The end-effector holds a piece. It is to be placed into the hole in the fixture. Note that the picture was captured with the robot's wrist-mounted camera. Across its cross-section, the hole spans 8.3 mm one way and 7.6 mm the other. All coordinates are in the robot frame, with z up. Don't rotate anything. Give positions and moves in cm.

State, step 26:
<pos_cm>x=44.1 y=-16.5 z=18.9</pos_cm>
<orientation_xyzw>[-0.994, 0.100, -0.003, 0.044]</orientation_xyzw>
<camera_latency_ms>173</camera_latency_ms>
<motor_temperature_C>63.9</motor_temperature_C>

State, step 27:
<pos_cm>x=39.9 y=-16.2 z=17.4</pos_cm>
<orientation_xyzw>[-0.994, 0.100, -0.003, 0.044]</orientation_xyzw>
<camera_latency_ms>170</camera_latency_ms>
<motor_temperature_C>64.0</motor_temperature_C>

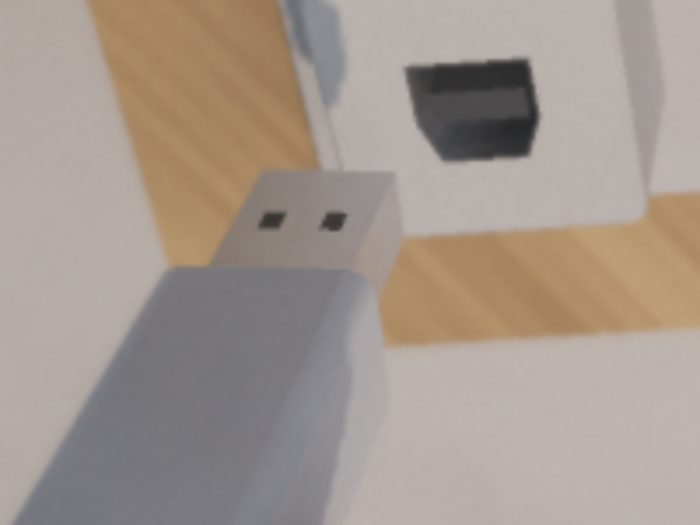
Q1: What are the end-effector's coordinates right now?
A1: x=39.9 y=-16.2 z=17.4

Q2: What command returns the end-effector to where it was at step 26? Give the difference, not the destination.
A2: x=4.2 y=-0.3 z=1.5

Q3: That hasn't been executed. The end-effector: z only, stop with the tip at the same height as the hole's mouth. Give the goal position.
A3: x=39.9 y=-16.2 z=16.2

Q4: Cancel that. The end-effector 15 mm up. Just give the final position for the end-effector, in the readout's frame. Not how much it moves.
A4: x=39.9 y=-16.2 z=18.9
